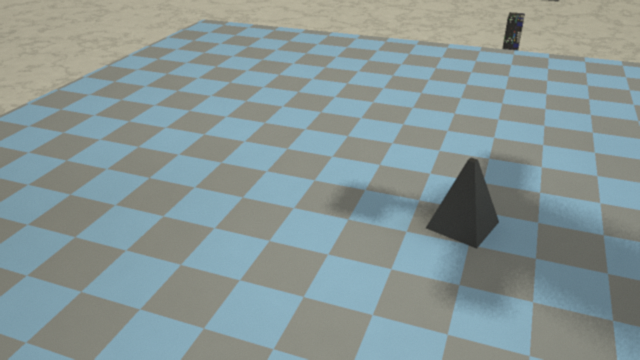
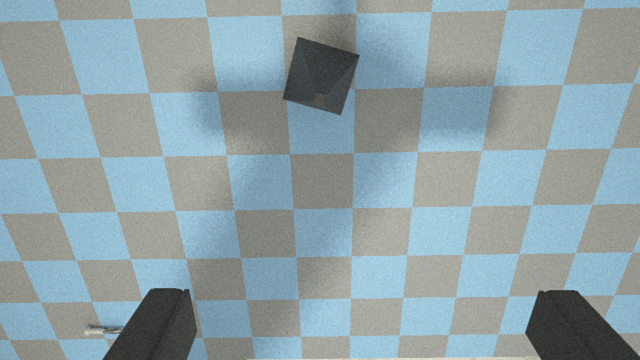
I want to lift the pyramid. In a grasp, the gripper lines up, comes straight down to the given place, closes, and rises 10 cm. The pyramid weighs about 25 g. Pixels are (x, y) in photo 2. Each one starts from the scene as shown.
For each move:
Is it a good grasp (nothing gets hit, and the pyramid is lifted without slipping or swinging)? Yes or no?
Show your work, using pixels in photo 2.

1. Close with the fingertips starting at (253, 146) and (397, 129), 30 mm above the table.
Way in: clear.
Between the pads: nothing. They close 9 mm to the side of it.
Answer: No

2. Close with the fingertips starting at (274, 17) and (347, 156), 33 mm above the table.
Way in: clear.
The fingers overlap it by 19 mm from their tips.
Width at the pads: 23 mm
Once gripped, the pads press on it about 25° from head-on.
Weight: about 25 g
Center of mass: (320, 82), 2 mm horizontally from the middle of where it's gripped
The pads can hold that.
Answer: Yes

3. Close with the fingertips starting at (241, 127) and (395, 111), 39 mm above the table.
Way in: clear.
The fingers overlap it by 3 mm from their tips.
They only catch its edge, so the first finger pushes it aside.
Answer: No

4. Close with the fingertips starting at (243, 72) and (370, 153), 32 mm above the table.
Way in: clear.
The fingers overlap it by 8 mm from their tips.
They only catch its edge, so the first finger pushes it aside.
Answer: No

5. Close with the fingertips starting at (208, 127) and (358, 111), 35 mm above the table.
Way in: clear.
The fingers overlap it by 9 mm from their tips.
They meet a corner or a slope.
That's too steep for friction to hold.
Answer: No
